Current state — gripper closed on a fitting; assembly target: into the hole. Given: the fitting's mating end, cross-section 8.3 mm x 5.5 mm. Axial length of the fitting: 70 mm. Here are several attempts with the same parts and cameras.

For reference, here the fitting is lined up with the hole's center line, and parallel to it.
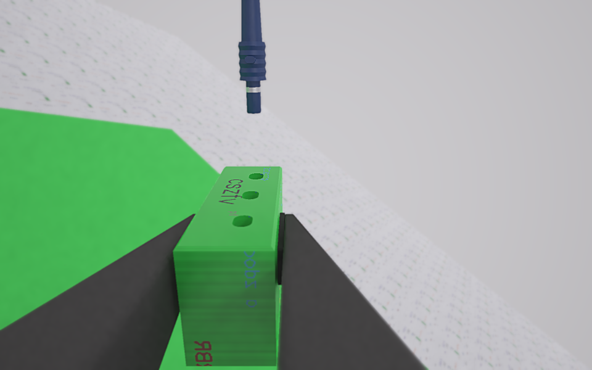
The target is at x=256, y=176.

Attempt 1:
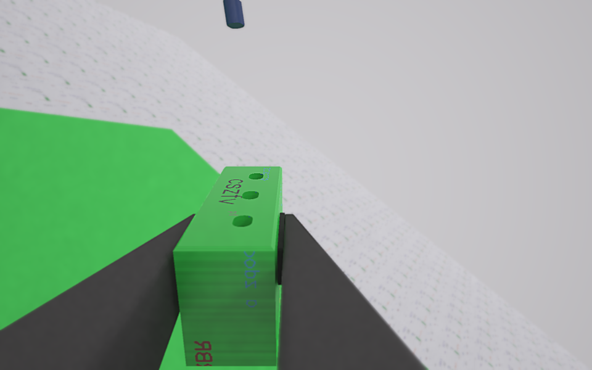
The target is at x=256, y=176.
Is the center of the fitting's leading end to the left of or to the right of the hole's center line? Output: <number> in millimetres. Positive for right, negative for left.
-6

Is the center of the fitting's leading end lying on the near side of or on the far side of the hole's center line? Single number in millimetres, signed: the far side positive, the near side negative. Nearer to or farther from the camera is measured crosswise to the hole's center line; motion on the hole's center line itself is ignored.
-6
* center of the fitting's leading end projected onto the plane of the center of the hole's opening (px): x=242, y=180
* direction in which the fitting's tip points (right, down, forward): [0.14, 0.98, 0.13]

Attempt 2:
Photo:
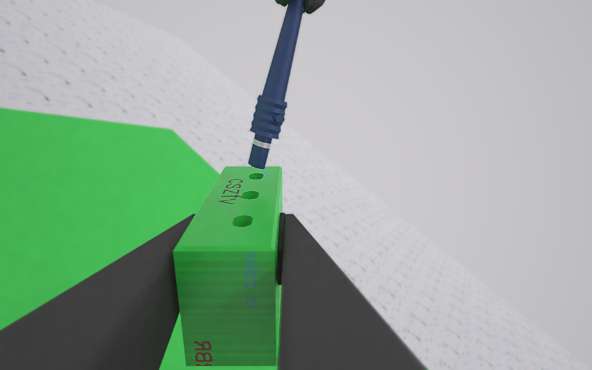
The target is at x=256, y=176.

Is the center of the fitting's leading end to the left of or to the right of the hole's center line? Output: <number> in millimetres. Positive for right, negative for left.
0

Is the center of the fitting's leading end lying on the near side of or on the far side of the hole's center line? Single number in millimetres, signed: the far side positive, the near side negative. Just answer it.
-12
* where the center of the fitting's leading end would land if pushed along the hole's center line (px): x=256, y=185
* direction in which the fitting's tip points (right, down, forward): [-0.26, 0.95, 0.20]

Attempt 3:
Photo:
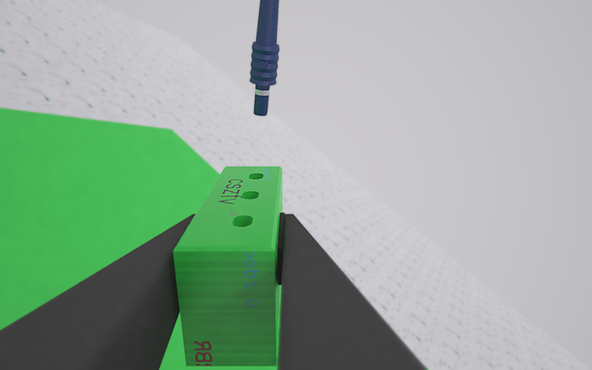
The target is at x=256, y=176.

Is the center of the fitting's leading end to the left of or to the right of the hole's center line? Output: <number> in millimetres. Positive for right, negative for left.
3
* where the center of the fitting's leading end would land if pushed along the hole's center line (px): x=262, y=176
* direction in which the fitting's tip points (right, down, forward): [-0.12, 0.89, 0.44]

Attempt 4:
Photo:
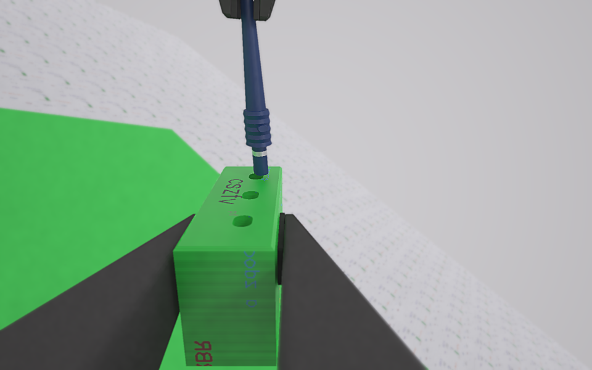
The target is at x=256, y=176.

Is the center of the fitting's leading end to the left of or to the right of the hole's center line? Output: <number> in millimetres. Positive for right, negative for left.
2

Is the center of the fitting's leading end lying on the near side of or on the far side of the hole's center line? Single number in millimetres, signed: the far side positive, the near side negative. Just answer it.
0
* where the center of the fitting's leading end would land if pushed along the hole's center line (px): x=261, y=176
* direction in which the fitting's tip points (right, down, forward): [0.05, 0.95, 0.32]

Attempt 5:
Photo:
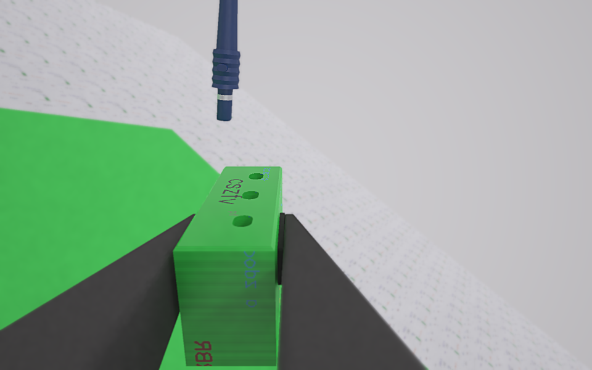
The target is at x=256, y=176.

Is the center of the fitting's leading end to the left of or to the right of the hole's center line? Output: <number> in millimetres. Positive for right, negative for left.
-12
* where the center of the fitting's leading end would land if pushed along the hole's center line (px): x=227, y=176
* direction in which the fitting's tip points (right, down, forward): [-0.09, 0.94, 0.31]

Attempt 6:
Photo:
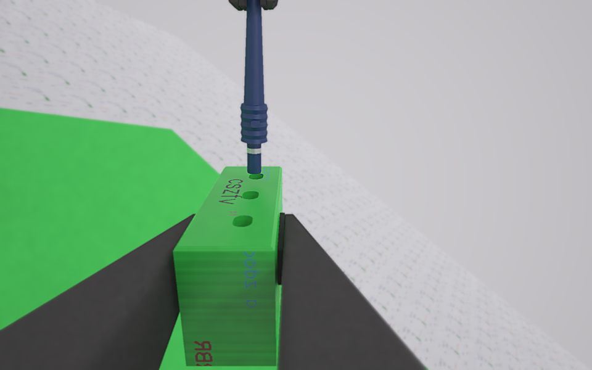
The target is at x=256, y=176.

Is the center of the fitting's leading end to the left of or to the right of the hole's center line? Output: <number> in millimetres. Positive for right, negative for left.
-1

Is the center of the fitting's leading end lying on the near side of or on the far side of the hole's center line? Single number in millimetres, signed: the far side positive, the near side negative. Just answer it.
-8
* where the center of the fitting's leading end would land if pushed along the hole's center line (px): x=254, y=182
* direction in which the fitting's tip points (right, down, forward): [-0.03, 0.95, 0.30]
